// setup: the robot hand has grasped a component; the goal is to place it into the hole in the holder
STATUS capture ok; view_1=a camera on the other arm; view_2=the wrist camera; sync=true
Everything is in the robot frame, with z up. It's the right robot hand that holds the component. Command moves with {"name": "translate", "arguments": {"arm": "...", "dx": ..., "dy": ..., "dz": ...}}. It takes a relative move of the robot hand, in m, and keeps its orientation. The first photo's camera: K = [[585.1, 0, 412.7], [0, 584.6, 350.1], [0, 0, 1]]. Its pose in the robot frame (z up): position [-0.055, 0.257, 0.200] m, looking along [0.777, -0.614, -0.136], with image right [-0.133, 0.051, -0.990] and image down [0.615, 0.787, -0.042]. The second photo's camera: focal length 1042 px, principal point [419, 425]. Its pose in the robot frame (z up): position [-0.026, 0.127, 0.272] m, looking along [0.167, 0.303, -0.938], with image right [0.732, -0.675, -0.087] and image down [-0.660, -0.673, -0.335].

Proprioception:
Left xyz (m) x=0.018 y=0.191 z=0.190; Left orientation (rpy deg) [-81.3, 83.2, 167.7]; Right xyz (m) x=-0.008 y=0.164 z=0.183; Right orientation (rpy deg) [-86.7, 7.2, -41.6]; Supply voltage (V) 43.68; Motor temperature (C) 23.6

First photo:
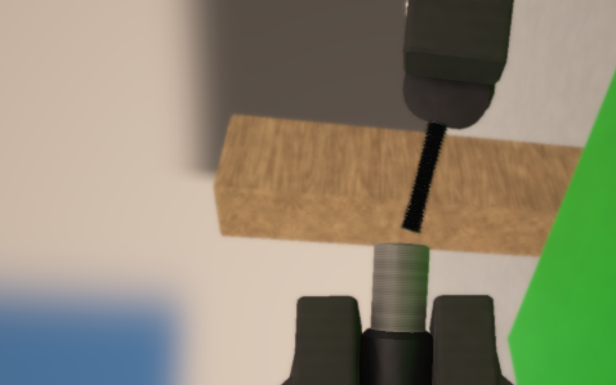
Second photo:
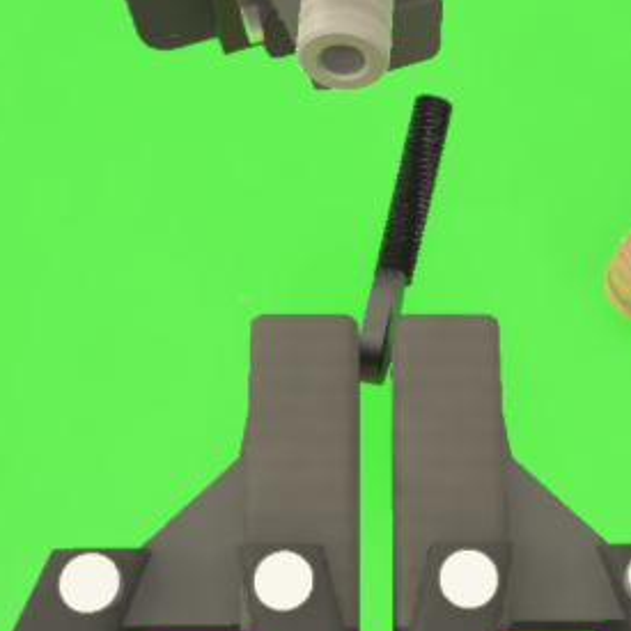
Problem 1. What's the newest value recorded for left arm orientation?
[-81.3, 83.2, 167.7]
